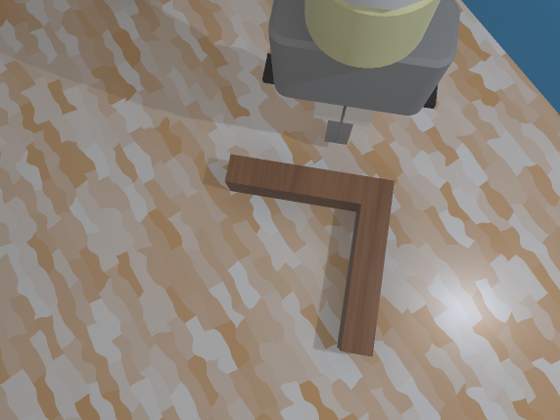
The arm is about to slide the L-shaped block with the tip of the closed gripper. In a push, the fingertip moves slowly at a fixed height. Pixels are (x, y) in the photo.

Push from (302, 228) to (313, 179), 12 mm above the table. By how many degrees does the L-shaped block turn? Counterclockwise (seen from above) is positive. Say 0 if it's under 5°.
-9
